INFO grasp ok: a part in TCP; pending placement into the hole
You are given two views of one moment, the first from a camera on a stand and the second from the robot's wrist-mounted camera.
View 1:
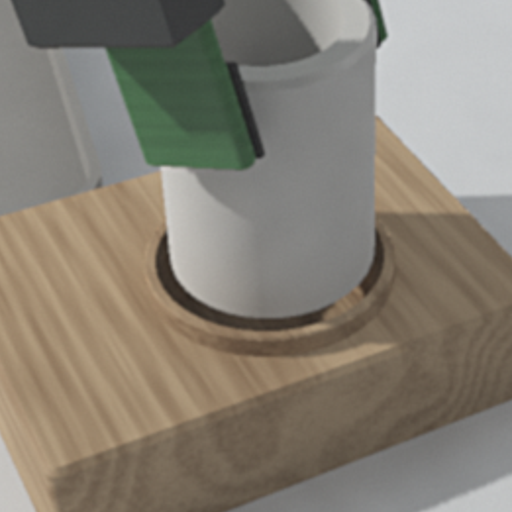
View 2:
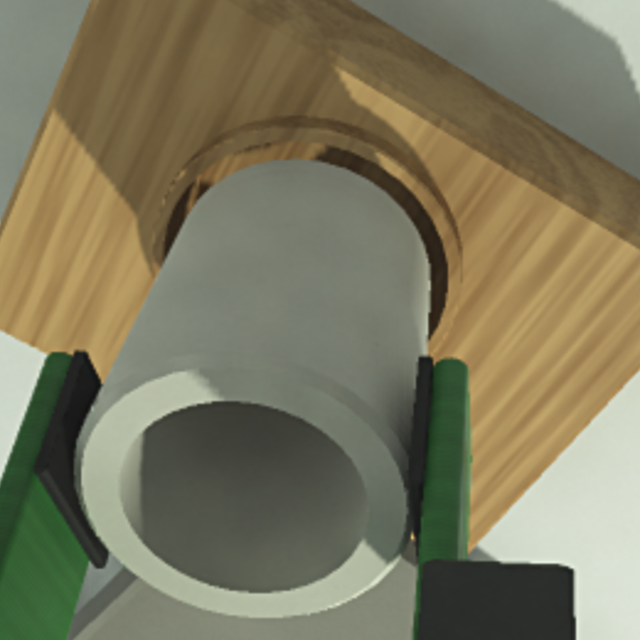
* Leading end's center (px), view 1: (272, 247)
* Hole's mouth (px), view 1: (270, 254)
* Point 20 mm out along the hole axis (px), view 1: (267, 171)
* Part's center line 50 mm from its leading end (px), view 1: (262, 29)
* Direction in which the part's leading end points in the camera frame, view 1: [-0.03, 0.77, 0.63]
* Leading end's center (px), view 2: (302, 279)
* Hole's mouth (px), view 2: (304, 277)
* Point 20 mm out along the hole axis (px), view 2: (281, 347)
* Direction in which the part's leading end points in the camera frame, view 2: [0.08, -0.56, 0.83]
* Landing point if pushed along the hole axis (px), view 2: (304, 273)
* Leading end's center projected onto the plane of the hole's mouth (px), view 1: (273, 255)
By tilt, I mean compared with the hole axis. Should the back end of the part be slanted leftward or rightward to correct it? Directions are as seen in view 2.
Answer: It should be slanted leftward.
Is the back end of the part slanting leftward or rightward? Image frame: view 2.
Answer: It slants rightward.
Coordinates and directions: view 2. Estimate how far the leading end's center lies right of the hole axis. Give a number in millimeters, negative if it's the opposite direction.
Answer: -0.2
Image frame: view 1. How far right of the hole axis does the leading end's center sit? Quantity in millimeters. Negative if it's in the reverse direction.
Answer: +0.5
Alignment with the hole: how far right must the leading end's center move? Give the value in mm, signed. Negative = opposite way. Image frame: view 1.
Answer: -0.5
